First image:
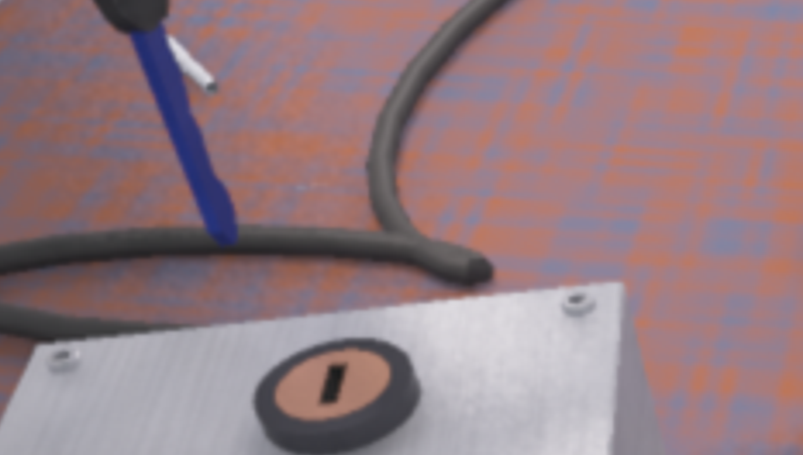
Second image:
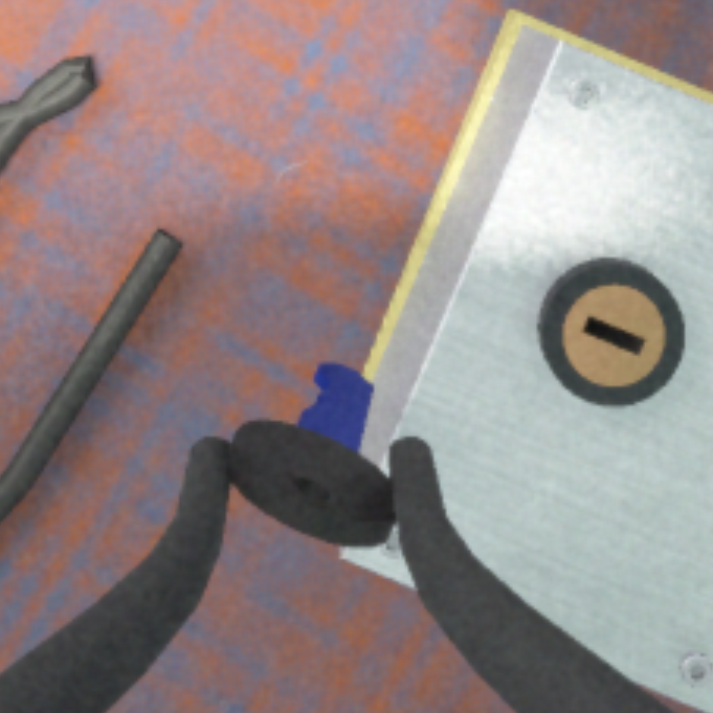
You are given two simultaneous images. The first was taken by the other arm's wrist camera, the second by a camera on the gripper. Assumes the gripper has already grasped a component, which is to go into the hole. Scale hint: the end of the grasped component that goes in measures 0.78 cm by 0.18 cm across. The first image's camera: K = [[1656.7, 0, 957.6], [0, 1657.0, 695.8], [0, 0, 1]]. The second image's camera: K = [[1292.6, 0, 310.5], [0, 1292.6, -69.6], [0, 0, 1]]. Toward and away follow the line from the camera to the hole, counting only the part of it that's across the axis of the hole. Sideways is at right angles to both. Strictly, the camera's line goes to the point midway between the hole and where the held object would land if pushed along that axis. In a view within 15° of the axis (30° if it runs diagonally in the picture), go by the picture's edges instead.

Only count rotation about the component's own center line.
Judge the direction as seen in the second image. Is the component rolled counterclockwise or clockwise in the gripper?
Clockwise
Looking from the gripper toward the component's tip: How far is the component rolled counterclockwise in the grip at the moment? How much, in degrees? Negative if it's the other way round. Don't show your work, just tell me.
-22
